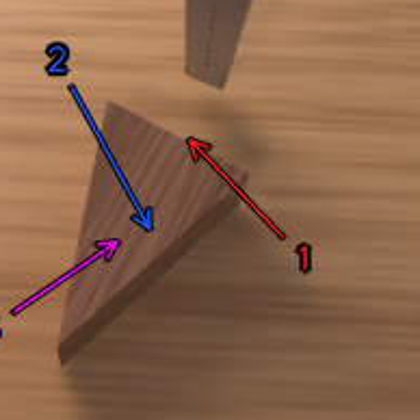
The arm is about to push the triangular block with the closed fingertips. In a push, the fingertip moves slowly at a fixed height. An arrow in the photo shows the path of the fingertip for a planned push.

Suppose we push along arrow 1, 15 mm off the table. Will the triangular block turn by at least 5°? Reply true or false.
true
